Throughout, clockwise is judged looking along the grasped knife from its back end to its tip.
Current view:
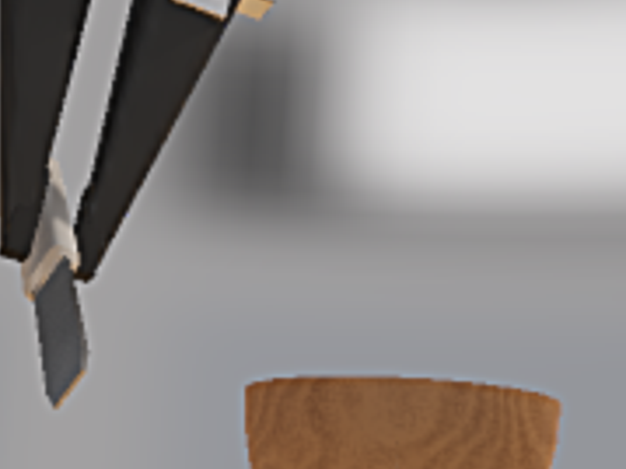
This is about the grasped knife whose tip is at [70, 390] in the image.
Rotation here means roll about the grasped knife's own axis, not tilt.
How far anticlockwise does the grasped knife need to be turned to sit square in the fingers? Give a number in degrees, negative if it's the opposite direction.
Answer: -15

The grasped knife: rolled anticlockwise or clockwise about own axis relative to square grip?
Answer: Anticlockwise
